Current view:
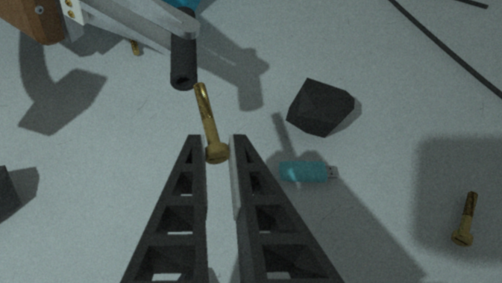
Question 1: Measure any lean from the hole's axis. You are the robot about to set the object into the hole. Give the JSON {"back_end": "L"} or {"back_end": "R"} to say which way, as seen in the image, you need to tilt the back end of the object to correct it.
{"back_end": "L"}
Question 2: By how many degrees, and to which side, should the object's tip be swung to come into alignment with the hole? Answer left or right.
10 degrees, right
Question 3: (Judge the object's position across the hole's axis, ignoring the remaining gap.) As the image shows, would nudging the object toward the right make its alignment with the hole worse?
Yes
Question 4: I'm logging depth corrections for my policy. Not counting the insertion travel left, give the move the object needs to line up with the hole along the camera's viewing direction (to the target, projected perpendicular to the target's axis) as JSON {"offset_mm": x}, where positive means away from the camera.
{"offset_mm": 10.8}
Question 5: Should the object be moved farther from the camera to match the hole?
Yes
